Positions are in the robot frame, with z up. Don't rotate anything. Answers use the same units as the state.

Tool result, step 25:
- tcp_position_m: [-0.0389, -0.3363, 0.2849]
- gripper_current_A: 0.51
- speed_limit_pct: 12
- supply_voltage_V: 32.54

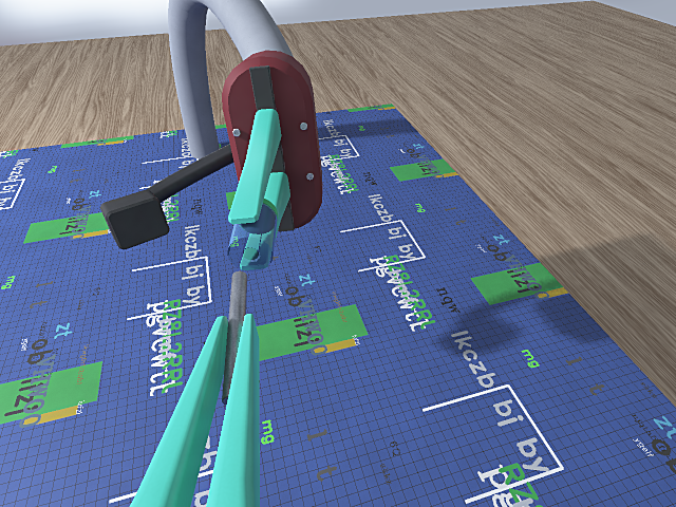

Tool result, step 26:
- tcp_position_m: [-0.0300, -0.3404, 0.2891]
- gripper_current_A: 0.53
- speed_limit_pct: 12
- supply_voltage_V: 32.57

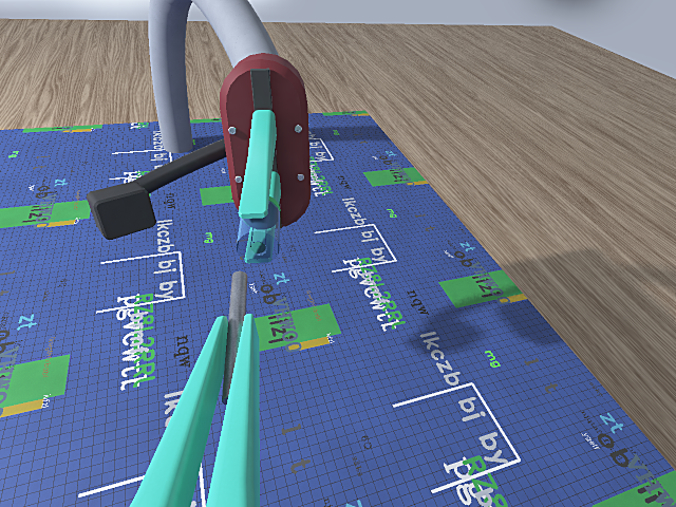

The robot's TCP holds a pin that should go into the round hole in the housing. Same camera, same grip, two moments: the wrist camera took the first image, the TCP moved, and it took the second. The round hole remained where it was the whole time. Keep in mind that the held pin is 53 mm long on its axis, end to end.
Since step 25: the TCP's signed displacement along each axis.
[0.0089, -0.0041, 0.0042]

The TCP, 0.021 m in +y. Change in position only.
[0.0000, 0.0210, 0.0000]
